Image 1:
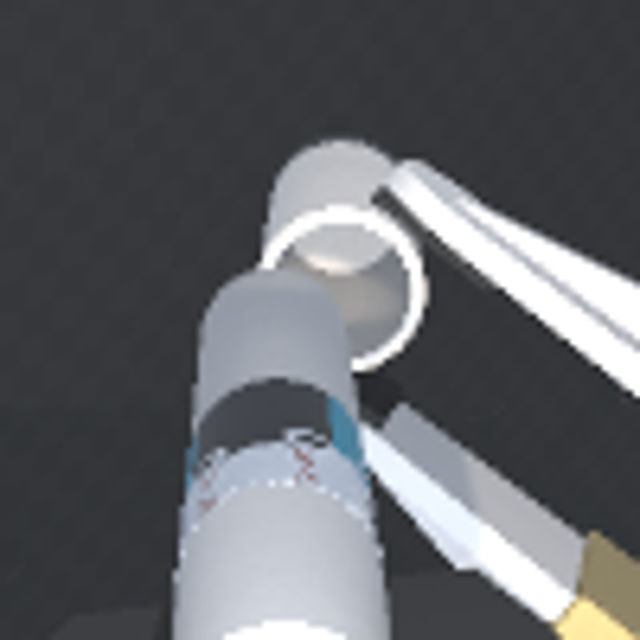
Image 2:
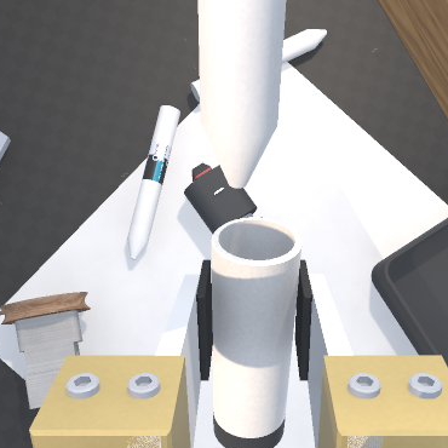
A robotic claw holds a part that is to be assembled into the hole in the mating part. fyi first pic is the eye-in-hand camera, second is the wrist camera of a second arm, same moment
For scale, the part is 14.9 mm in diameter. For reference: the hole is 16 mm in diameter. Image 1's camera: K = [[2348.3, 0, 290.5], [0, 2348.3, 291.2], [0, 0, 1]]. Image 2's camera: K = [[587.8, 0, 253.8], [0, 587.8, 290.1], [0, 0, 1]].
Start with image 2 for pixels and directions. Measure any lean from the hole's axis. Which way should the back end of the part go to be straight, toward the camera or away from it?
Away from the camera, by 2.3°.

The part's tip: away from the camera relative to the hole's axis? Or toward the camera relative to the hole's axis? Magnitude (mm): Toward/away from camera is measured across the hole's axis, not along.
away, 6 mm

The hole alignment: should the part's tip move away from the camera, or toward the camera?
toward

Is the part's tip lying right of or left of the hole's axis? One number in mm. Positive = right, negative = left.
-4

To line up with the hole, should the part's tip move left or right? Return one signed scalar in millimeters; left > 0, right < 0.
-4
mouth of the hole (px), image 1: (340, 291)
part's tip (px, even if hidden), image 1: (273, 308)
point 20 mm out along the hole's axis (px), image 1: (340, 331)
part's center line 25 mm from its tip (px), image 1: (274, 368)
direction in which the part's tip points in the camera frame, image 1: [-0.01, -0.22, 0.97]
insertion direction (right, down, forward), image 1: [0.02, -0.21, 0.98]
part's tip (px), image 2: (237, 183)
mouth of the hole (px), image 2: (256, 238)
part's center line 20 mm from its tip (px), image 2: (240, 87)
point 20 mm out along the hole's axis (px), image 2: (260, 147)
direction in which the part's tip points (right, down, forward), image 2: [-0.04, 0.78, 0.63]
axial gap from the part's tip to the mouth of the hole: 9 mm
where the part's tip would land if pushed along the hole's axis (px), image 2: (236, 224)
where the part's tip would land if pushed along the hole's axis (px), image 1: (275, 290)
